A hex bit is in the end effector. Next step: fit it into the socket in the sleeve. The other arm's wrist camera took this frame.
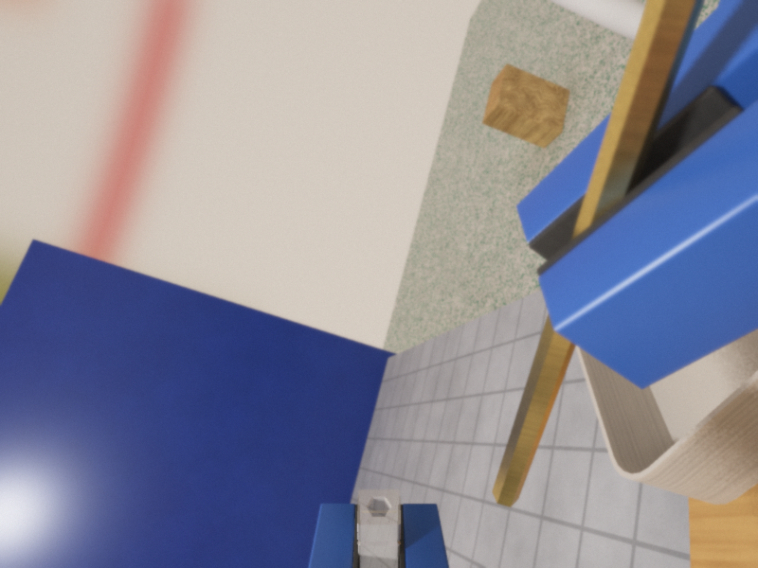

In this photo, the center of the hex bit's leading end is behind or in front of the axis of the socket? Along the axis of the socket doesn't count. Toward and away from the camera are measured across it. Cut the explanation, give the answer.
In front
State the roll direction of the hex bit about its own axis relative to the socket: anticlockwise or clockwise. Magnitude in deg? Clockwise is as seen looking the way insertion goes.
Clockwise, 16 degrees
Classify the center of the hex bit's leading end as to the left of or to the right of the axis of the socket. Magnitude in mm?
Right, 21.5 mm
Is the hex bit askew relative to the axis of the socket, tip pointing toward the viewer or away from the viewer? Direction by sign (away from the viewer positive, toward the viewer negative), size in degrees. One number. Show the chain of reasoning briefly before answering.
If it were straight, the hex bit would be seen about 36° from end-on
It's seen about 34° from end-on
Its back end leans 36 - 34 = 2° toward the viewer, so its tip points away from the viewer
=> 2
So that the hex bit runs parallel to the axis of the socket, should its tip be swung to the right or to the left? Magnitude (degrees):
Right, 3 degrees
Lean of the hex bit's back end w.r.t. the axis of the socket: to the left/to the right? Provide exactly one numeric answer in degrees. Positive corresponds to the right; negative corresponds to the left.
3
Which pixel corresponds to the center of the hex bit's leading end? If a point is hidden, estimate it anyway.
(504, 496)
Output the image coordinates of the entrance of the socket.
(379, 506)
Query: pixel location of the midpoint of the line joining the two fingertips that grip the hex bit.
(573, 288)
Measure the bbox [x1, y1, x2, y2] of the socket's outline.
[368, 498, 389, 515]
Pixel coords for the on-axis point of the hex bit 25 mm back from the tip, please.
(541, 389)
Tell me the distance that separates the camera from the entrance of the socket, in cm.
12.5 cm
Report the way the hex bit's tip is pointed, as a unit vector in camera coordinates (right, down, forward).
[-0.05, 0.77, 0.63]
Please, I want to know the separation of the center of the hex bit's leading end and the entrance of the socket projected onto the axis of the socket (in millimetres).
26.4 mm
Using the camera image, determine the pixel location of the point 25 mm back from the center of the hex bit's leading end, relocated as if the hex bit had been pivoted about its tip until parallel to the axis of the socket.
(529, 380)
